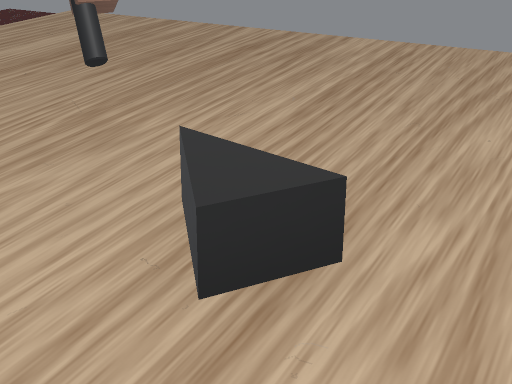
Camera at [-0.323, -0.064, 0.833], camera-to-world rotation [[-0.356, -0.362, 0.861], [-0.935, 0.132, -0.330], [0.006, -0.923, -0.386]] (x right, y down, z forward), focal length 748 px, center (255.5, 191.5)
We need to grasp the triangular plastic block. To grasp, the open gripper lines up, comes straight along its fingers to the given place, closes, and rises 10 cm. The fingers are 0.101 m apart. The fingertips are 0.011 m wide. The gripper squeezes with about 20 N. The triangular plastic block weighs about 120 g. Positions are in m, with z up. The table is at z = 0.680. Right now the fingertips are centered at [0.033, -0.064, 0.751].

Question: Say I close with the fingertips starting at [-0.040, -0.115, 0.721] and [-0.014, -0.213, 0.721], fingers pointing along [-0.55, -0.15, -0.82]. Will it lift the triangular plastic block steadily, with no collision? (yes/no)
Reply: no
